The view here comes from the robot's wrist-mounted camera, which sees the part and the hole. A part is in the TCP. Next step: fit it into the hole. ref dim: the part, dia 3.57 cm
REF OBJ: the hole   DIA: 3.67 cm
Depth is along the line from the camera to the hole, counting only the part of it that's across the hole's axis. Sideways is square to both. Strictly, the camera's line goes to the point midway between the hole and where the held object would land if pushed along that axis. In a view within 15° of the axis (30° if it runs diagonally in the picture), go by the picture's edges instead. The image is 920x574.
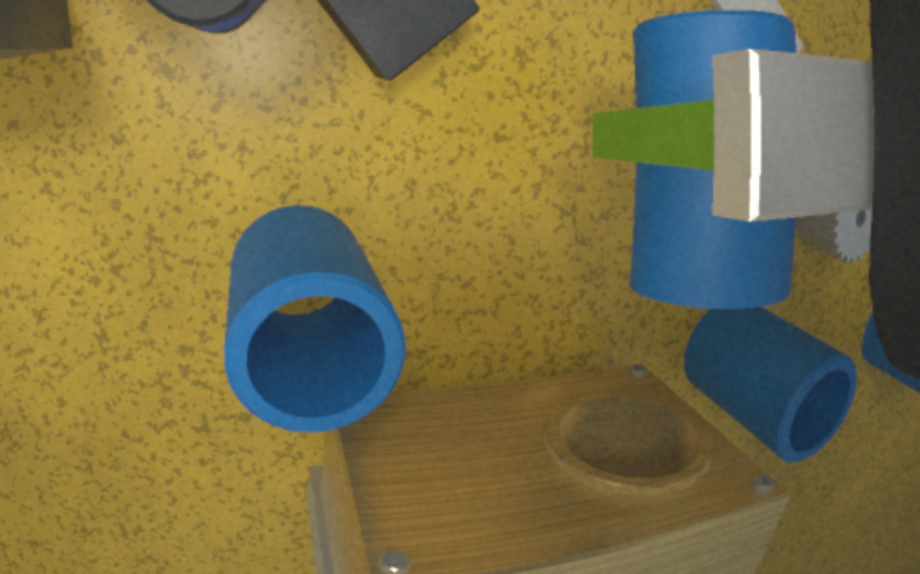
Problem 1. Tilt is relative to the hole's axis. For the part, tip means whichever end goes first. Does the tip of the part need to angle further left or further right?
Further left

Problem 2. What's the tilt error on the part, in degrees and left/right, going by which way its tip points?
5° right

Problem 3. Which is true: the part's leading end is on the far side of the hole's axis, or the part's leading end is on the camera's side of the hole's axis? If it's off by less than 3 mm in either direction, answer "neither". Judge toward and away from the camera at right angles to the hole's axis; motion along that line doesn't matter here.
camera's side

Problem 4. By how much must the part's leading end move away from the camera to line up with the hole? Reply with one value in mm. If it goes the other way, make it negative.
+7.9

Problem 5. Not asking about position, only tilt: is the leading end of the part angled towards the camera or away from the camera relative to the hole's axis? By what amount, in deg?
6° towards

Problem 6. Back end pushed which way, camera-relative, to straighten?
Toward the camera.
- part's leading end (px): x=709, y=287
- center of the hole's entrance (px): x=630, y=434
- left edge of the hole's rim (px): x=562, y=418
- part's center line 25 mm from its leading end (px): x=717, y=165
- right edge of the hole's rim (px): x=700, y=448
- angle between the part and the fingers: 90°

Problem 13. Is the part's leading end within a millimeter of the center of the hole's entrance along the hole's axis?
no
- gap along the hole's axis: 42.4 mm
